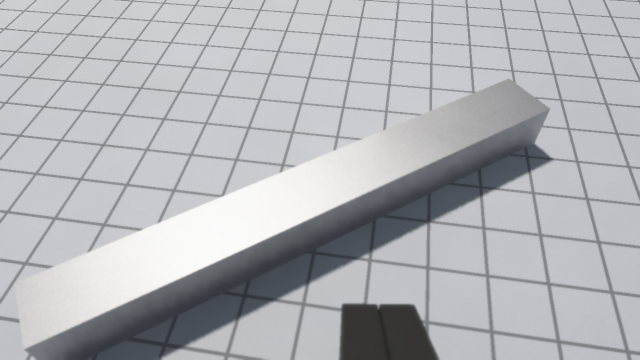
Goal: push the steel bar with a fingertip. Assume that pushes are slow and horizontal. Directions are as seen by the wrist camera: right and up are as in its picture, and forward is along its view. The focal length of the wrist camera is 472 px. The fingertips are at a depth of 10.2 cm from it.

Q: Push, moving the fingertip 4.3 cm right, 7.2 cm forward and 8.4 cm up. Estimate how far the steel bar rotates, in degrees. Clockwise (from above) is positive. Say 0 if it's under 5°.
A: -22
